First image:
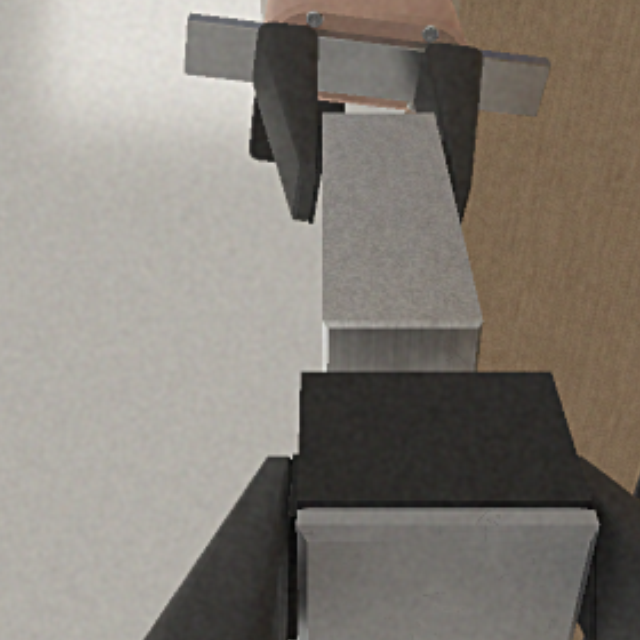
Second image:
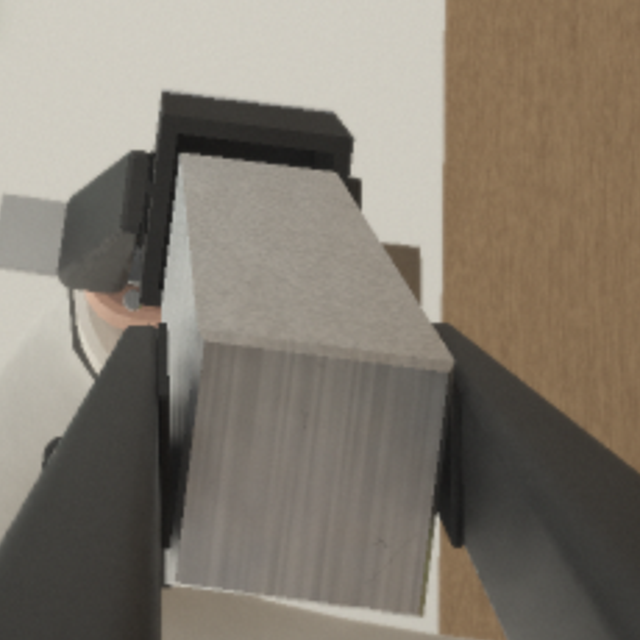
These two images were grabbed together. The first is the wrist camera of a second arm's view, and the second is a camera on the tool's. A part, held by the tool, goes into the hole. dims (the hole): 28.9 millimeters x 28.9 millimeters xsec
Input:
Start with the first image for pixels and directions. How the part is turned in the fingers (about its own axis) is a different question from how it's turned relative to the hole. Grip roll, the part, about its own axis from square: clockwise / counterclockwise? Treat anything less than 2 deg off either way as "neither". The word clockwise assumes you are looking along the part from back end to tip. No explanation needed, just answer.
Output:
clockwise

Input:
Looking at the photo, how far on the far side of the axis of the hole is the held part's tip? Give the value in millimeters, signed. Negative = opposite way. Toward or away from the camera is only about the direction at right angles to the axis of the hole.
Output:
2.2

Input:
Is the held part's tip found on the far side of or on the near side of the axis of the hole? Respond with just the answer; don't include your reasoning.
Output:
far side

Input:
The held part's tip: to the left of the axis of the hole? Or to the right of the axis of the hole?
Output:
left

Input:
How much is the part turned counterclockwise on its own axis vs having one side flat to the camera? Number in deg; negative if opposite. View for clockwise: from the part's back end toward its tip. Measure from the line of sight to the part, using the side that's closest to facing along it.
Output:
6.8
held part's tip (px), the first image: (399, 383)
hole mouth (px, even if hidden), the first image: (419, 456)
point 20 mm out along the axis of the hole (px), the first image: (407, 358)
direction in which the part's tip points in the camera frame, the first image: [0.00, 0.47, -0.88]
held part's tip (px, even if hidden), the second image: (248, 238)
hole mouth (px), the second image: (246, 221)
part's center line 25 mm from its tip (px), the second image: (263, 297)
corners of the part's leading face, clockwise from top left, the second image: (184, 156), (330, 175), (312, 320), (166, 301)
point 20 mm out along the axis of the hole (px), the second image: (256, 260)
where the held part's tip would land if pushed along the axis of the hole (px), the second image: (240, 207)
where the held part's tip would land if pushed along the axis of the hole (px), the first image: (408, 467)
